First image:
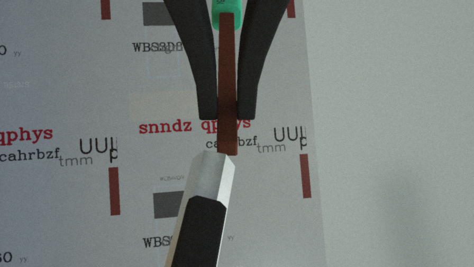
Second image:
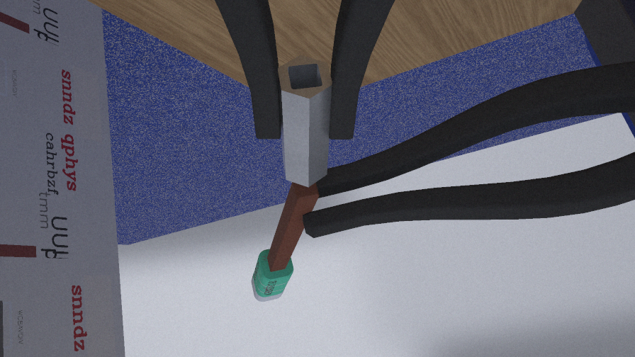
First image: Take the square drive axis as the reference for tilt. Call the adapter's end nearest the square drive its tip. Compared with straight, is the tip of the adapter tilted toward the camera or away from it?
The tip is tilted 7° toward the camera.
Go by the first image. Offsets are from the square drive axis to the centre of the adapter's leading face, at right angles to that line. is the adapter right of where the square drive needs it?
no
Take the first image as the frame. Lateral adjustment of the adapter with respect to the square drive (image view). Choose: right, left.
Right
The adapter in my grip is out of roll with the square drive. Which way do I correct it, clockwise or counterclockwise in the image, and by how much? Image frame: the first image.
Counterclockwise, by 6°.
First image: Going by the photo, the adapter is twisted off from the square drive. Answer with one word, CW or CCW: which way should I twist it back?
CCW
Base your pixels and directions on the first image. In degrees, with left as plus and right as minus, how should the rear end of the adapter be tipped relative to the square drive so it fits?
-9°
